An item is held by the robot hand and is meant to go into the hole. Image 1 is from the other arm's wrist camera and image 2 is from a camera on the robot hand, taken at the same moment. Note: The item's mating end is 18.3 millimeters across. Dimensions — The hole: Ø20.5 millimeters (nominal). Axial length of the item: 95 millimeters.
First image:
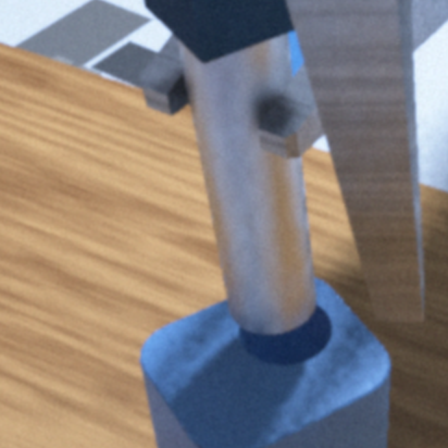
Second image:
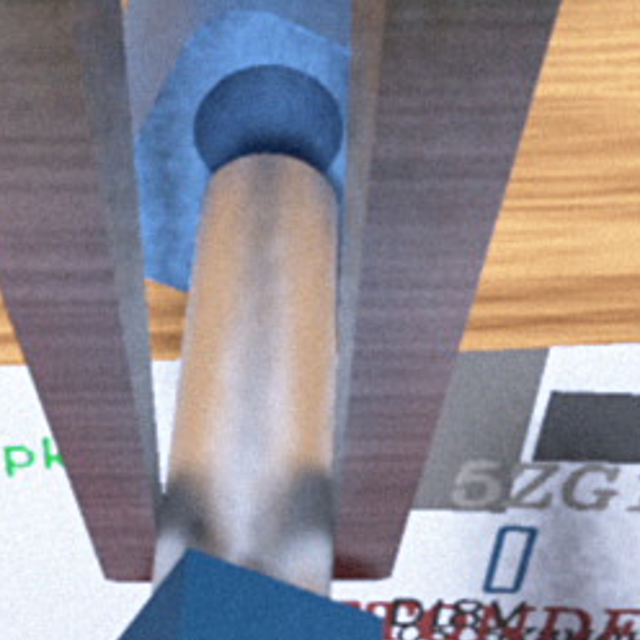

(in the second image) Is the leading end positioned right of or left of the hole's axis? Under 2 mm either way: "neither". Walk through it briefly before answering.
Leading end at (268, 212), hole at (268, 132)
Gap along the axis ≈ 12.7 mm
Pushed straight in, it lands at (267, 158)
Its miss has a component of 0.8 px left
Scale that way ≈ 7.28 px/mm
Offset = 0.8 / 7.28 = 0.1 mm
So: neither
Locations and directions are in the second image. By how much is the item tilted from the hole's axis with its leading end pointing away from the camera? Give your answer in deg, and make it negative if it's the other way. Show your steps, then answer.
If it were straight, the item would be seen about 35° from end-on
It's seen about 37° from end-on
Its tail end leans 37 - 35 = 2° away from the camera, so its leading end points toward the camera
So: -2
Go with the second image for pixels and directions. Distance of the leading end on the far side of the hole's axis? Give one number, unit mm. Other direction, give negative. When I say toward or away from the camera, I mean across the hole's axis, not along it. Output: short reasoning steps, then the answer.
The second image: leading end at (268, 212), hole at (268, 132)
The first image: leading end at (272, 301), hole at (285, 329)
Let g be the gap along the axis, d the offset away from the second image's camera, and s the offset to the right in the second image
s ≈ -0.1 mm
In the second image it looks 10.2 mm out along the axis: 0.53 g + 0.85 d = 10.2
In the first image it looks 6.0 mm out along the axis: 0.67 g - 0.62 d - 0.41 s = 6.0
Solving: g = 12.7 mm, d = 4.1 mm
So: 4.1
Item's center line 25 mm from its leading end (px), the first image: (259, 212)
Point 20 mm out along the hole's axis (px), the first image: (282, 264)
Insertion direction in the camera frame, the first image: [-0.06, 0.72, 0.69]
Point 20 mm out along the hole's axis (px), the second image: (269, 220)
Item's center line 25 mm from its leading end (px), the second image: (259, 340)
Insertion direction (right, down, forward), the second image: [0.01, -0.73, 0.68]
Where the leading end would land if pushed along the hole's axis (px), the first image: (275, 341)
